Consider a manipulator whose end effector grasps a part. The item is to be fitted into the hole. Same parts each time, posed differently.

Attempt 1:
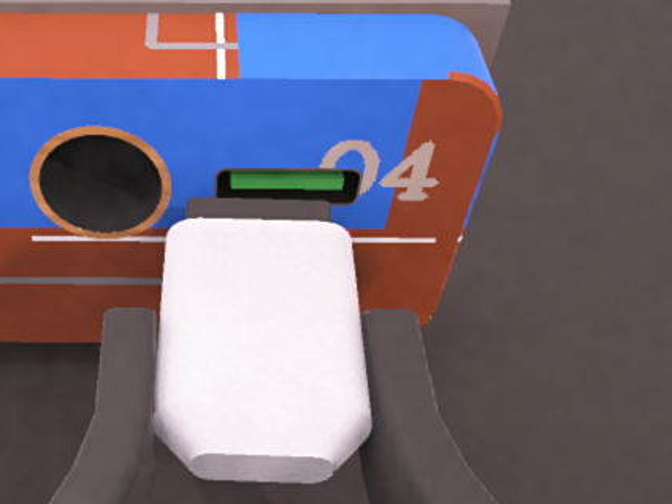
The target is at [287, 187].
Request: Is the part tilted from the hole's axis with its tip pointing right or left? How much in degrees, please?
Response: right, 2°

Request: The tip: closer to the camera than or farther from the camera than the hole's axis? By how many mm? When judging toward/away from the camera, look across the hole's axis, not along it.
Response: 0 mm

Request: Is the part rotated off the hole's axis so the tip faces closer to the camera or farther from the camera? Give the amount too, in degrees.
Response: closer, 1°

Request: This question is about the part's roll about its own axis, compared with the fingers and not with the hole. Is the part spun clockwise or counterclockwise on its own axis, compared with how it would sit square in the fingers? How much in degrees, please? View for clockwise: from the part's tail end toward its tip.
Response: 0°

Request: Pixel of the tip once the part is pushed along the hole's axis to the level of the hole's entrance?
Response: [255, 191]

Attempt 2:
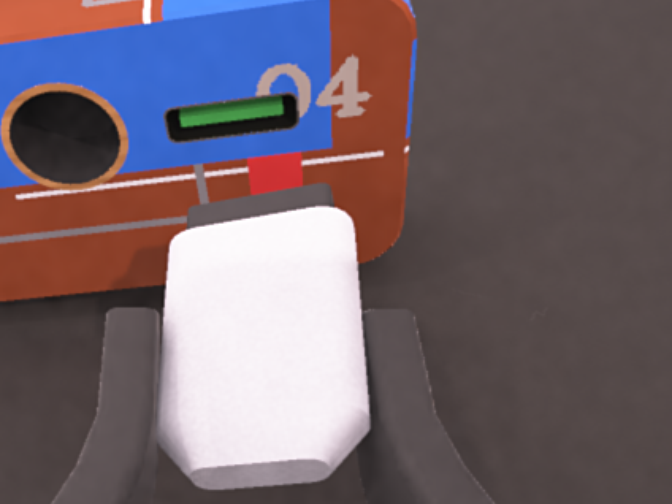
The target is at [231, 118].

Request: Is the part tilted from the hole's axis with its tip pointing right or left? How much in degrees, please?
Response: right, 3°

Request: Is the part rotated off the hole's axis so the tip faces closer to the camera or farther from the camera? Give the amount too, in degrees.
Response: closer, 4°

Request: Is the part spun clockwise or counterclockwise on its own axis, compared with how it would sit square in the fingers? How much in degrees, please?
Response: counterclockwise, 17°

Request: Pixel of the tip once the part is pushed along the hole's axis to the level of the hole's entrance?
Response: [253, 116]

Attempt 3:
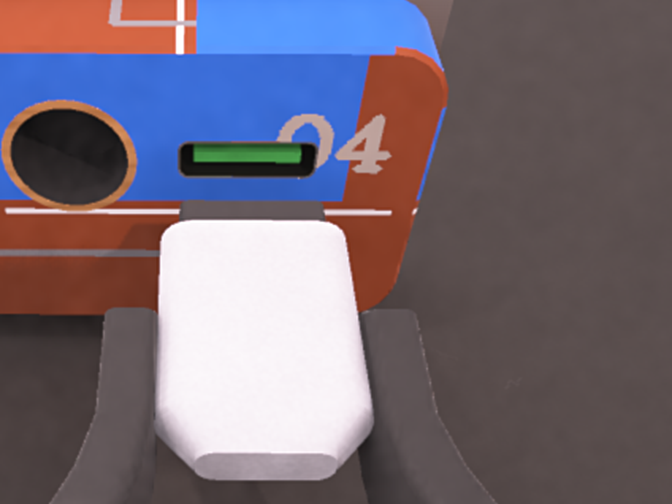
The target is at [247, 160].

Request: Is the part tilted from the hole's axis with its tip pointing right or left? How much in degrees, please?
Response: 0°

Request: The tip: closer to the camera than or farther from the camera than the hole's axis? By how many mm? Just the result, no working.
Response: 0 mm

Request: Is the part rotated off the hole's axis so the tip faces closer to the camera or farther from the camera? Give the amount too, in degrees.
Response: 0°

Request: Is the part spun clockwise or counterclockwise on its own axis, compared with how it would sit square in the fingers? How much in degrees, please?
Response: 0°

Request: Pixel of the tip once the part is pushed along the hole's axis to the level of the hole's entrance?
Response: [247, 160]

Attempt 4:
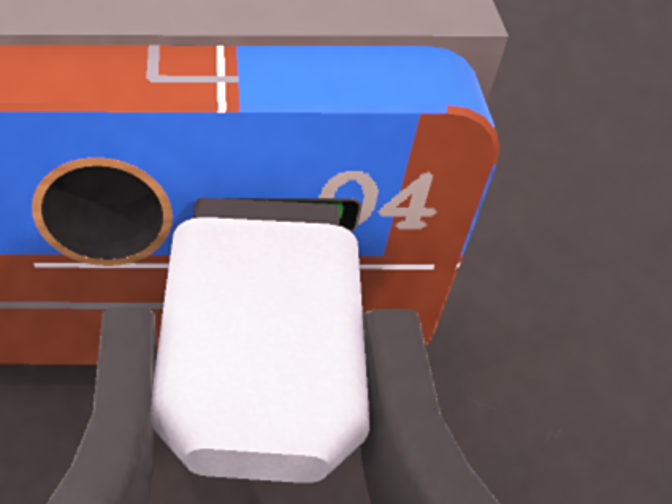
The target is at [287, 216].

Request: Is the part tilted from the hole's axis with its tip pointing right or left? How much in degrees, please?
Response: right, 4°

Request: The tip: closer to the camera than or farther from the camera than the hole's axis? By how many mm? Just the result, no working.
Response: closer, 3 mm

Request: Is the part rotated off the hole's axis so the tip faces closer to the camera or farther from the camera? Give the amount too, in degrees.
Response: farther, 1°

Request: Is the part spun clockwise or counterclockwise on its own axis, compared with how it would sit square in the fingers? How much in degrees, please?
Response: 0°

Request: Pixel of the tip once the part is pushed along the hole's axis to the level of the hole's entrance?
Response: [264, 204]

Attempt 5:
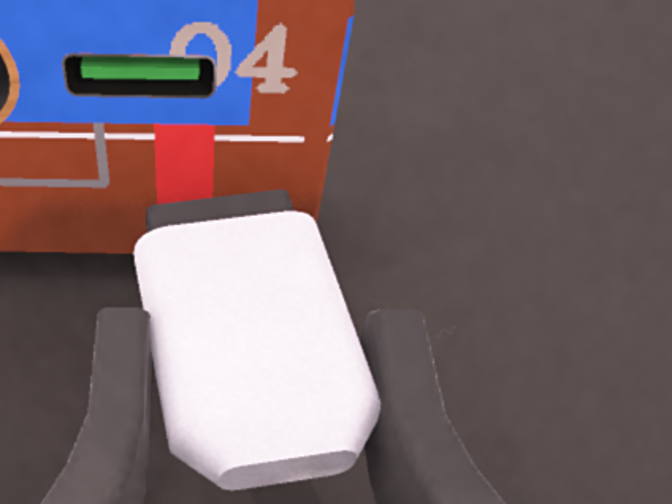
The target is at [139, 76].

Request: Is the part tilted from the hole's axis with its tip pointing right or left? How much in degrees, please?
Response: left, 11°

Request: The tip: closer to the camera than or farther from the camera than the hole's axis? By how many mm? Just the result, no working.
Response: farther, 13 mm

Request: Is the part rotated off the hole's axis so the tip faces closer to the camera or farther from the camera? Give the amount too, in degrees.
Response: 0°

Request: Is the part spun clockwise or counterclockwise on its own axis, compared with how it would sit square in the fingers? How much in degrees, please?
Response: 0°

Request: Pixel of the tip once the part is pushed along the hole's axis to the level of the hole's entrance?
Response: [217, 150]

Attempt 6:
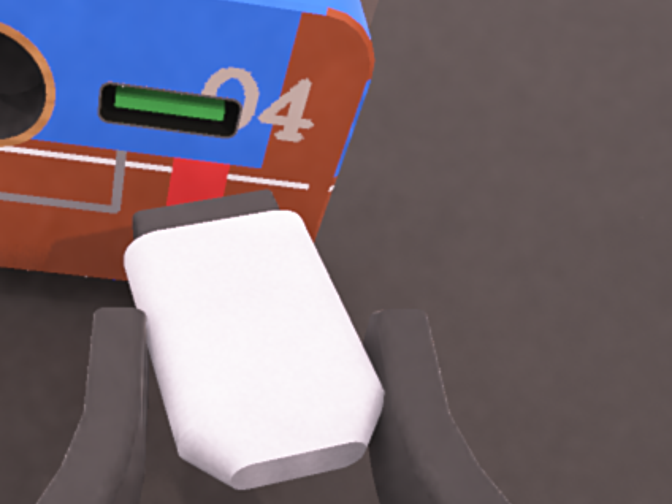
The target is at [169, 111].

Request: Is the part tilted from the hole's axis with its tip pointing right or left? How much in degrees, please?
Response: left, 14°

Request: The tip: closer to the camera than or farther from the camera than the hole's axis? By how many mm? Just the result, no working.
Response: farther, 7 mm

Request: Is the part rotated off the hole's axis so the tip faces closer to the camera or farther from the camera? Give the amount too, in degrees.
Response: closer, 4°

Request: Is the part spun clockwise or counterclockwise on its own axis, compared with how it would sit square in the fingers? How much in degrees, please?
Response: clockwise, 1°

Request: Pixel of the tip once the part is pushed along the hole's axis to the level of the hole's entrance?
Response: [201, 148]

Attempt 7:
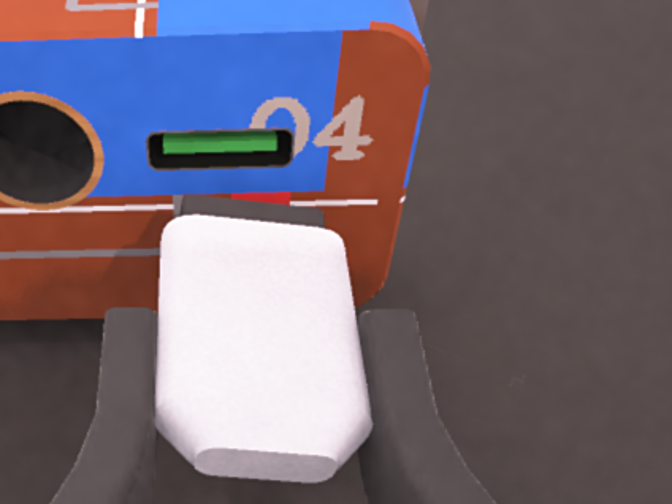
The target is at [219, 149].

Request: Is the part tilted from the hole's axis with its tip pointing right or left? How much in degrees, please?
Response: 0°

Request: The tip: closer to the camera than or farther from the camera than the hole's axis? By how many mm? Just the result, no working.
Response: farther, 6 mm

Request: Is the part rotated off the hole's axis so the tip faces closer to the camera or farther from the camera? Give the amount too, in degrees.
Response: 0°

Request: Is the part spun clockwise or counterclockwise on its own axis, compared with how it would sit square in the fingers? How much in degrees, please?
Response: clockwise, 7°

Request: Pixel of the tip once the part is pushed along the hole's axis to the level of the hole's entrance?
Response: [248, 181]

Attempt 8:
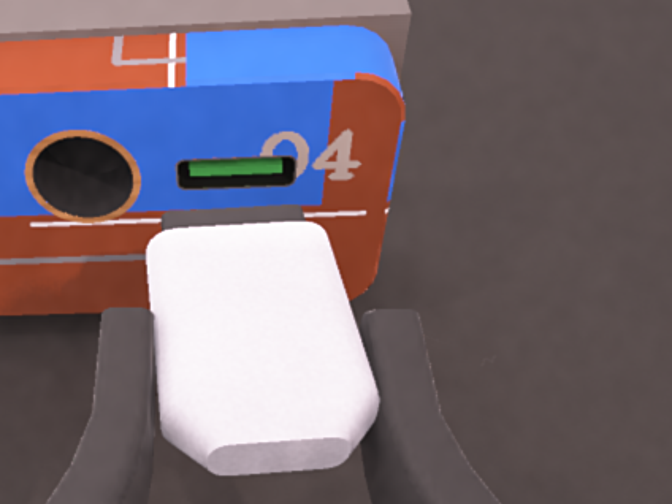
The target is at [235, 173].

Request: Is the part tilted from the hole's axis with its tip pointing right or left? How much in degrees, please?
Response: left, 6°

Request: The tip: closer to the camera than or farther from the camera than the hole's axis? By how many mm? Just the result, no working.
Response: closer, 13 mm

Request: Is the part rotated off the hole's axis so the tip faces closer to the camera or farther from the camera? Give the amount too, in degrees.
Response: farther, 4°

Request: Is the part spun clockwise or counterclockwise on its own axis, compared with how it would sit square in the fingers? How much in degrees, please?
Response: 0°

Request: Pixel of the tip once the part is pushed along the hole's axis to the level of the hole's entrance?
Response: [227, 113]
